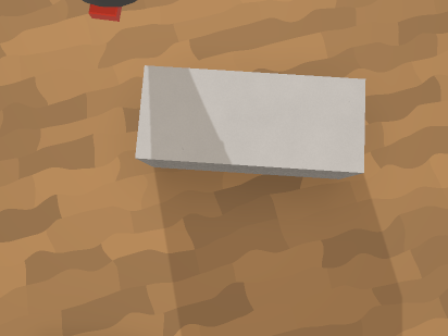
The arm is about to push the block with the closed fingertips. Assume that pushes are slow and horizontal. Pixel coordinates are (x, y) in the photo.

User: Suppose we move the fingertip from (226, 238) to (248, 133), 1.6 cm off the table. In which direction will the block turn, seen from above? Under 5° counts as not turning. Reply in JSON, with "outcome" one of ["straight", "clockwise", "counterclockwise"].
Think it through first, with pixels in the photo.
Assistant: In the photo, it goes mostly up.
The center of mass is at (250, 127).
The push's line passes through the center of mass.
Pushing up, through the center of mass, slides it with almost no turn.
Answer: {"outcome": "straight"}
